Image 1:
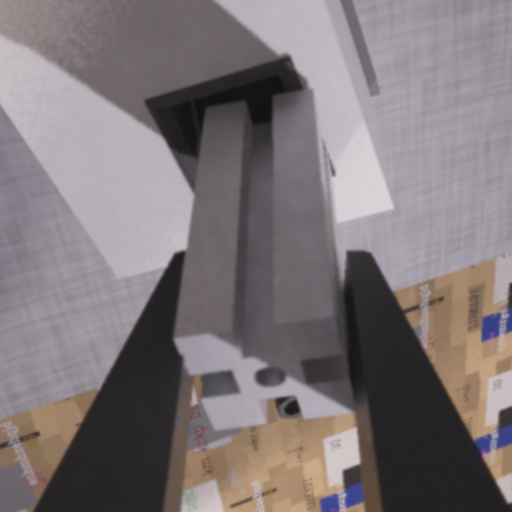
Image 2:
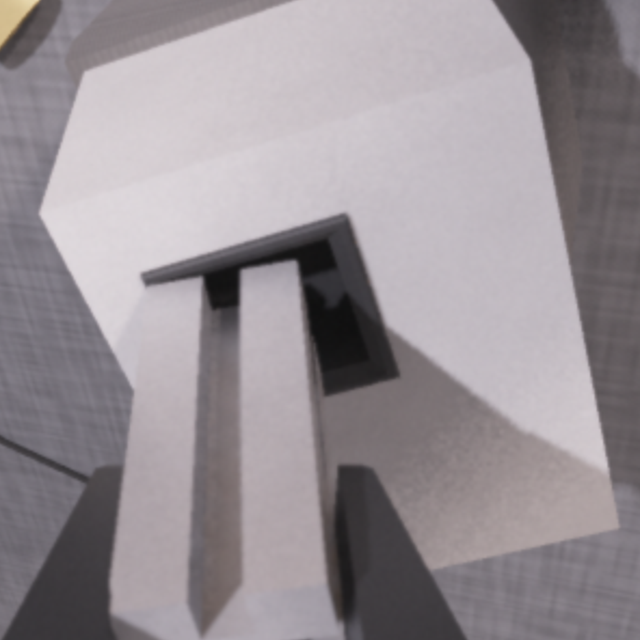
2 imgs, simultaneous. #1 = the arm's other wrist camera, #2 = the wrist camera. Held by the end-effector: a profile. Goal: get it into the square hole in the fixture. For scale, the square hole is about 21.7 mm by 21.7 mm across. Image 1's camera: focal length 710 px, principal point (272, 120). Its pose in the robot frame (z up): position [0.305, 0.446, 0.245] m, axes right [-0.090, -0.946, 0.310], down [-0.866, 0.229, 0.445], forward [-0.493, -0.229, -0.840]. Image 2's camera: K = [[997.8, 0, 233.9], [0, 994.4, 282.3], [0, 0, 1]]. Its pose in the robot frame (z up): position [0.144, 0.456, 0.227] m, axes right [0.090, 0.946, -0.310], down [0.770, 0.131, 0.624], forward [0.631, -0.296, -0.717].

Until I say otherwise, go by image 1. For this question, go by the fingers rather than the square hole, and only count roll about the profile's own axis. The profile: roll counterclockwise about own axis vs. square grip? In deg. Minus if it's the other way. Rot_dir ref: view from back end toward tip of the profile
+12
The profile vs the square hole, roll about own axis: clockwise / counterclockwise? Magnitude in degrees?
7 deg clockwise
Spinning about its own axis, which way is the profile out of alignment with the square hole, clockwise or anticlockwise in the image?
It's out clockwise.
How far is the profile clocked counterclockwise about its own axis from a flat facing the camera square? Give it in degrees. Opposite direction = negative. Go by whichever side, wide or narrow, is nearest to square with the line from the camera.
+12
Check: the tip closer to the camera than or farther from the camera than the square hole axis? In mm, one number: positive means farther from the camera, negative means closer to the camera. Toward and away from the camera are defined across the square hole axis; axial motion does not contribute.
0
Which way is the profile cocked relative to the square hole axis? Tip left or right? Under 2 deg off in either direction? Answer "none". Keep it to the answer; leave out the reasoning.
none
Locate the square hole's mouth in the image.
(243, 141)
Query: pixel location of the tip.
(270, 141)
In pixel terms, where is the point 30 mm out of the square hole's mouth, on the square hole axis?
(237, 256)
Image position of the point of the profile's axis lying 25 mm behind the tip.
(270, 233)
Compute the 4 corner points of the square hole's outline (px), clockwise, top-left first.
(167, 112), (279, 79), (315, 169), (212, 197)
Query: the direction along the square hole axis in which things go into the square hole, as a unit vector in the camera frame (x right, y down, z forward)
[0.00, -0.57, 0.82]
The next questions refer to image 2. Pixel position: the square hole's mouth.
(274, 330)
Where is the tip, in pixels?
(237, 332)
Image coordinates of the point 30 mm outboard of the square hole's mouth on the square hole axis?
(283, 492)
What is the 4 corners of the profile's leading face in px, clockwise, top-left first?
(147, 286), (296, 260), (321, 375), (183, 398)
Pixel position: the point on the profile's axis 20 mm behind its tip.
(237, 433)
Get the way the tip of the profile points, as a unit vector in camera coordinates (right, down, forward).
[0.00, -0.57, 0.82]
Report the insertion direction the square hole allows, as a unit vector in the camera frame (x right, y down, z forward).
[0.00, -0.57, 0.82]
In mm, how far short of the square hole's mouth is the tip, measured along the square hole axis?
0 mm
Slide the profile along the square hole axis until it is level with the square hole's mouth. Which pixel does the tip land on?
(237, 331)
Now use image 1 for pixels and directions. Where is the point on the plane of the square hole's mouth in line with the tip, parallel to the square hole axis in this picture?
(270, 140)
